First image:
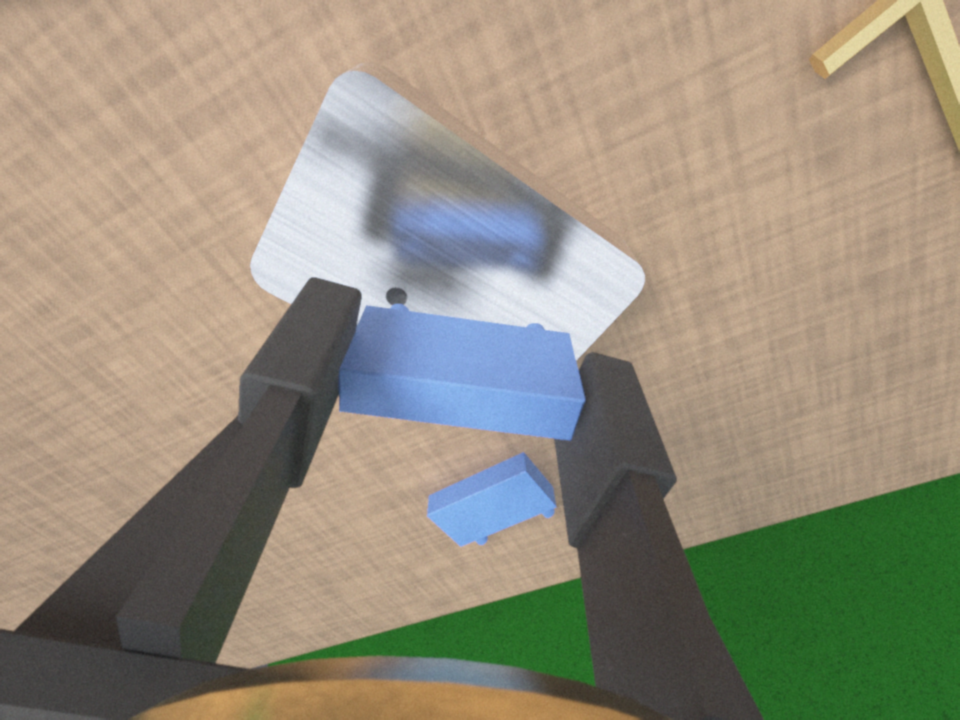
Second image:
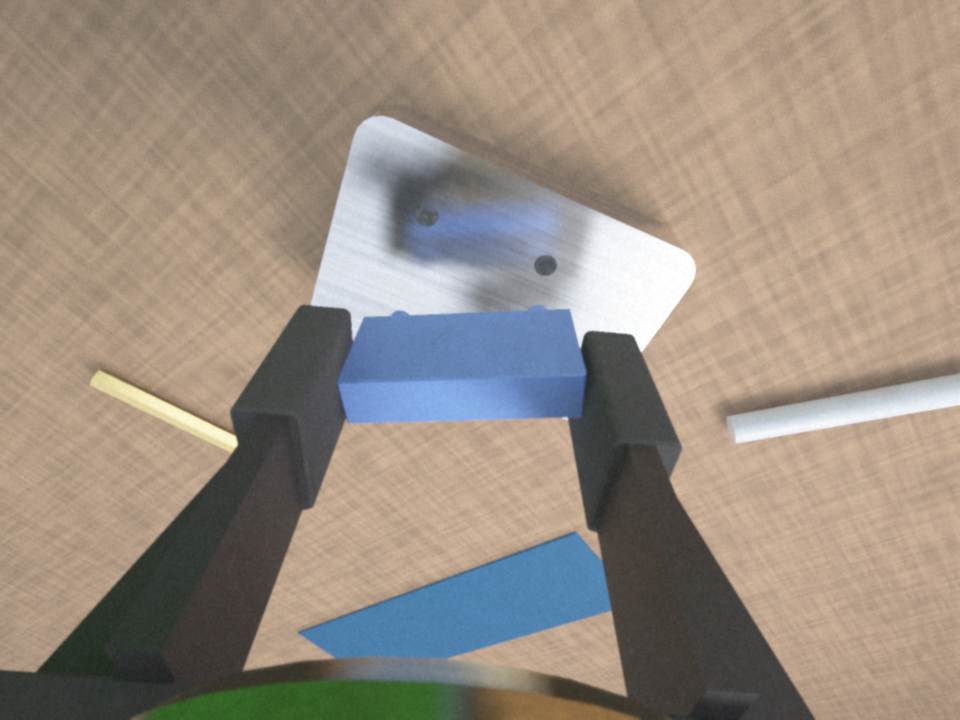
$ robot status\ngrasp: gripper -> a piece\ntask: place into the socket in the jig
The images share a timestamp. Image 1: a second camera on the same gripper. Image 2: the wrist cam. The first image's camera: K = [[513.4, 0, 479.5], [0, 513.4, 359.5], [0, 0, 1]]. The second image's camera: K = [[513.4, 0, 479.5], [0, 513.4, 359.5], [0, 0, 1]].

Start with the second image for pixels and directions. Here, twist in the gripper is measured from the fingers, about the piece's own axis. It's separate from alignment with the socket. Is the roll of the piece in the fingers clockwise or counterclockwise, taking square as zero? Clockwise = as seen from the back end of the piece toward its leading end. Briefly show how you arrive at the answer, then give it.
Across its leading end, its midline runs from [391, 318] to [548, 312]
Square in the fingers, that would run from [390, 308] to [547, 322]
So it's rolled about 8° counterclockwise
Final answer: Counterclockwise

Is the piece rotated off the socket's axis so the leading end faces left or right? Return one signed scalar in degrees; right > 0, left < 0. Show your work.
Leading end at [468, 315]
30 mm back along its center line: [462, 392]
If it were straight, that would be at [455, 391]
The difference has a component of 6.9 px right
At about 5.2 px/mm, that's 6.9 / 5.2 = 1.3 mm
Its back end leans asin(1.3 / 30) = 2° that way, so its leading end points left
Final answer: -2

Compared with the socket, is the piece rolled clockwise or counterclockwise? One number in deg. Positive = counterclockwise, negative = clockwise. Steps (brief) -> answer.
Across its leading end, its midline runs from [391, 318] to [548, 312]
Matched to the socket, that would run from [393, 287] to [539, 342]
So it's rolled about 26° counterclockwise
Final answer: +26

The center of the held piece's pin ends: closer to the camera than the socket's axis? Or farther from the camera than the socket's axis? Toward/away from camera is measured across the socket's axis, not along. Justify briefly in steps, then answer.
The second image: leading end at [468, 315], socket at [487, 240]
The first image: leading end at [467, 321], socket at [448, 325]
Let g be the gap along the axis, d the offset away from the second image's camera, and s the offset to the right in the second image
s ≈ -1.4 mm
In the second image it looks 18.1 mm out along the axis: 0.36 g + 0.93 d + 0.01 s = 18.1
In the first image it looks -1.3 mm out along the axis: 0.52 g - 0.83 d - 0.22 s = -1.3
Solving: g = 17.3 mm, d = 12.8 mm
Final answer: Farther

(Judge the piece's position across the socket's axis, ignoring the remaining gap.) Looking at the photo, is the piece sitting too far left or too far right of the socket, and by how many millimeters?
Too far left, 1.4 mm

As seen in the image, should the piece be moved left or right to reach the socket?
Right
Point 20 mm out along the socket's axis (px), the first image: [445, 367]
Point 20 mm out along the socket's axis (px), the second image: [482, 273]
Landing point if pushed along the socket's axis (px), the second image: [474, 284]
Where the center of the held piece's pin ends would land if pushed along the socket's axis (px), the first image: [467, 289]

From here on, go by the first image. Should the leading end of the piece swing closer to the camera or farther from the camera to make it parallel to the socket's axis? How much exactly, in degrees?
Closer, 1°
